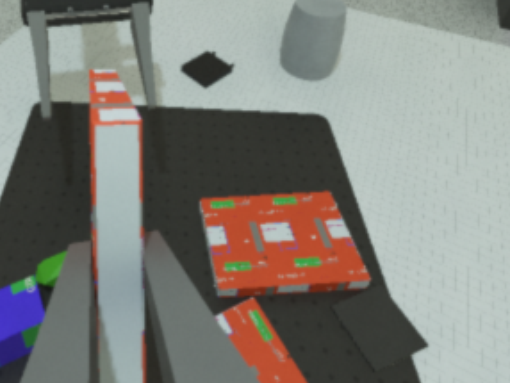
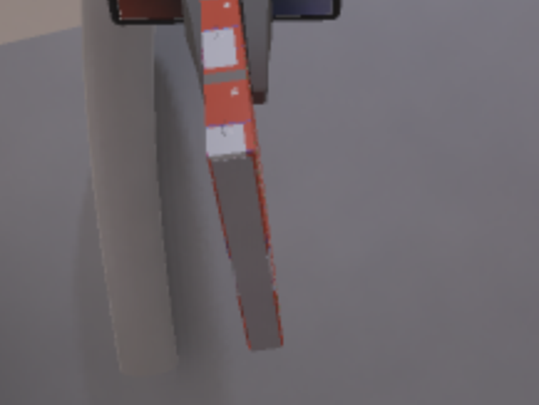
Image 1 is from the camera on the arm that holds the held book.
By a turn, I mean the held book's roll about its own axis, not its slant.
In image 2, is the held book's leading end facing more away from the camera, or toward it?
Toward
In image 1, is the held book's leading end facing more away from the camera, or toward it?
Away
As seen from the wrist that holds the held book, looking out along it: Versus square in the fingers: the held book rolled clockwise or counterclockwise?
Clockwise
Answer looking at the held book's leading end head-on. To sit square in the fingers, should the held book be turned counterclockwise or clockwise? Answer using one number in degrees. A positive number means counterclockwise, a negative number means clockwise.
-5.7
